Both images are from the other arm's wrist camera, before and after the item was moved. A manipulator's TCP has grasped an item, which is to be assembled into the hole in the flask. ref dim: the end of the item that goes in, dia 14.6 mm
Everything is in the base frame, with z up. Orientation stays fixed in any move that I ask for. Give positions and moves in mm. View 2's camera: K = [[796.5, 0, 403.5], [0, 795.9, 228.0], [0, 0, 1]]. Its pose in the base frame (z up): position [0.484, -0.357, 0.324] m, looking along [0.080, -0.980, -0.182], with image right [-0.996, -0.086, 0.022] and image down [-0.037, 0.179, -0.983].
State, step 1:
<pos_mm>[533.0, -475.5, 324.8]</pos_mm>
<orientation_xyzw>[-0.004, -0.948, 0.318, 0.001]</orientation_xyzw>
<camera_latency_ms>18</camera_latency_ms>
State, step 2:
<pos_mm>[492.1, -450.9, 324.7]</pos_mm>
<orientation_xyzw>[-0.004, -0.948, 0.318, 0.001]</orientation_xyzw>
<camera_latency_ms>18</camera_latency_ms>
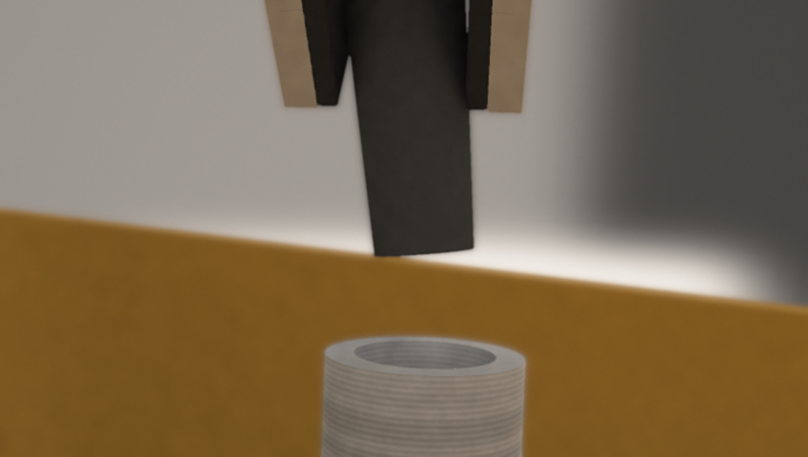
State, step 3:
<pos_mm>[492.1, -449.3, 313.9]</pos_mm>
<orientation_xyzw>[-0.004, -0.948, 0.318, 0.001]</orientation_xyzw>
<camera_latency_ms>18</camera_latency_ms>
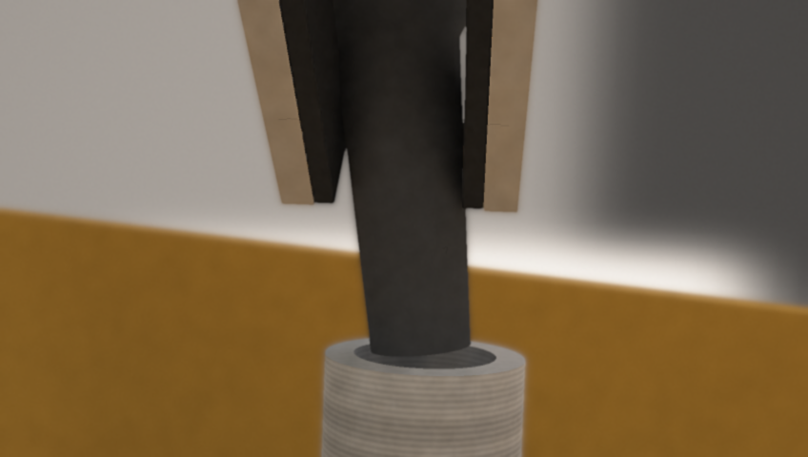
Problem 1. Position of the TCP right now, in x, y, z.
[492.1, -449.3, 313.9]

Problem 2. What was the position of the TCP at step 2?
[492.1, -450.9, 324.7]

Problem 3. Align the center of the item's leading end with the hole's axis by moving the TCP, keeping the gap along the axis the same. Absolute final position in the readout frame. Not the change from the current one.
[491.6, -449.4, 313.9]
